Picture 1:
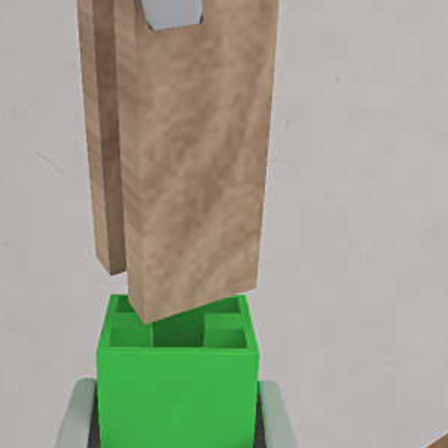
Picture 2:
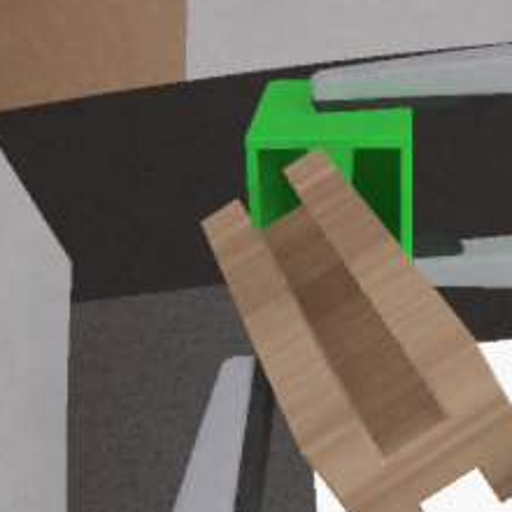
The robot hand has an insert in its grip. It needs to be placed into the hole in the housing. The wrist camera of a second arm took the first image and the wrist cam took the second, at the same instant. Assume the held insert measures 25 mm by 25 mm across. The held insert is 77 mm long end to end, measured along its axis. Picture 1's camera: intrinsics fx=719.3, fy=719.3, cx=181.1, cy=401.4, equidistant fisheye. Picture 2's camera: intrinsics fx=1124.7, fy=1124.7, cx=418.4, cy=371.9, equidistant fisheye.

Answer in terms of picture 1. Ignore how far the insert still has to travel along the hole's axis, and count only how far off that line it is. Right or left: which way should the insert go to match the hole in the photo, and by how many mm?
Right, 1.0 mm
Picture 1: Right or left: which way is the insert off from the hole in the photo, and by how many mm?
Left, 1.0 mm
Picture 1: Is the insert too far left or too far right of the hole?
left
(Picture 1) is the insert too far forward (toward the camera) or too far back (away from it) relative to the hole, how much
too far back, 6.4 mm
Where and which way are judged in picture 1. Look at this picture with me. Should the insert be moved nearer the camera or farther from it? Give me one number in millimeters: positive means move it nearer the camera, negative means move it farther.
+6.4 mm
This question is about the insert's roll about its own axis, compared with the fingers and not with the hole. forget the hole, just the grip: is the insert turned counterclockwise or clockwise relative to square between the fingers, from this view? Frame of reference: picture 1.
counterclockwise
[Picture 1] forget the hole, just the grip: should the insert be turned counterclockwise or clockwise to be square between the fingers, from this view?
clockwise
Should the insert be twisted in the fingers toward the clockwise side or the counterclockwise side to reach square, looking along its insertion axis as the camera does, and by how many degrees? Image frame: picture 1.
the clockwise side, 27 degrees
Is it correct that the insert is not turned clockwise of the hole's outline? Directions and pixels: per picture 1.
Yes
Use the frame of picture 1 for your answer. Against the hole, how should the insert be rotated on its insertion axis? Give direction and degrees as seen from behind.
Clockwise 27°
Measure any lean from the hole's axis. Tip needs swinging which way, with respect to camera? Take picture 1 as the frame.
Toward the camera.
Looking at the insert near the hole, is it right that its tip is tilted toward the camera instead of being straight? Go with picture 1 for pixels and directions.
No
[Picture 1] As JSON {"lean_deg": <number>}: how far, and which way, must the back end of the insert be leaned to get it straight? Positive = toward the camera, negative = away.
{"lean_deg": -18}
